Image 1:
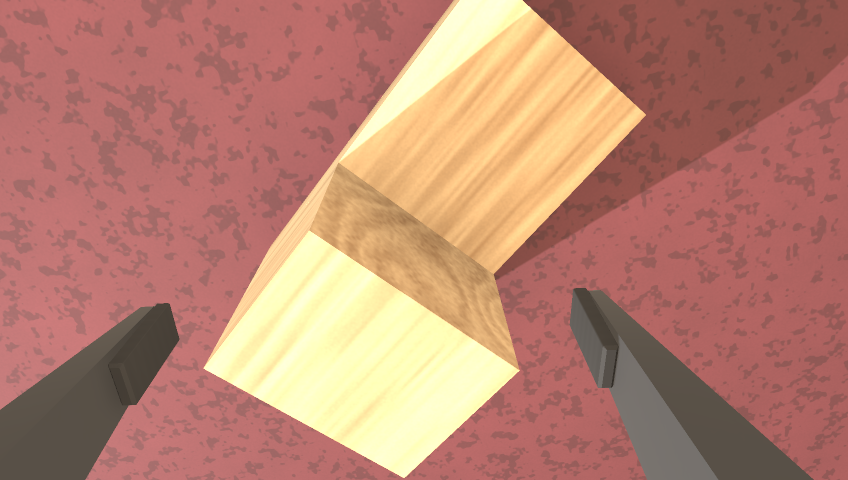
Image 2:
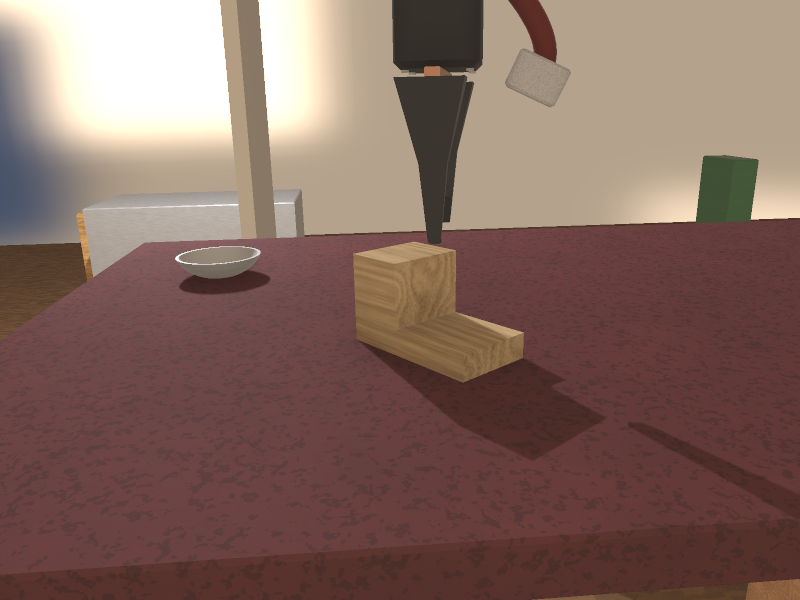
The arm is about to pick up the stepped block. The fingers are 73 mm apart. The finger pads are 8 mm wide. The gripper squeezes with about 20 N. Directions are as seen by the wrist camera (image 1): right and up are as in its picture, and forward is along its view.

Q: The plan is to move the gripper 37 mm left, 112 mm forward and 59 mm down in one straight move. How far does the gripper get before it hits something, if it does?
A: About 28 mm
